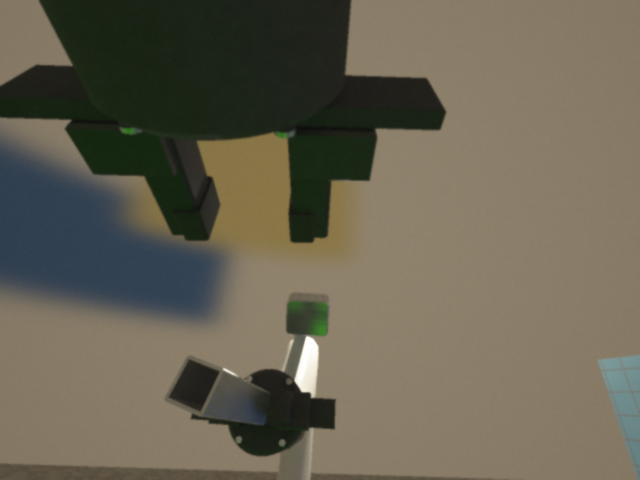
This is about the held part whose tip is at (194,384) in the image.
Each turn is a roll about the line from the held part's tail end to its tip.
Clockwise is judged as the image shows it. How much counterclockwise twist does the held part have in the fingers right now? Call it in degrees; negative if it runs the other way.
-15.7

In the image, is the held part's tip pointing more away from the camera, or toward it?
toward

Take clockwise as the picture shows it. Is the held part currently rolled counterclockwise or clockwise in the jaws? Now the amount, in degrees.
clockwise, 15.7°

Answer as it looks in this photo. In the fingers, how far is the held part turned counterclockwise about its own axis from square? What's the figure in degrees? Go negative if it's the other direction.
-15.7
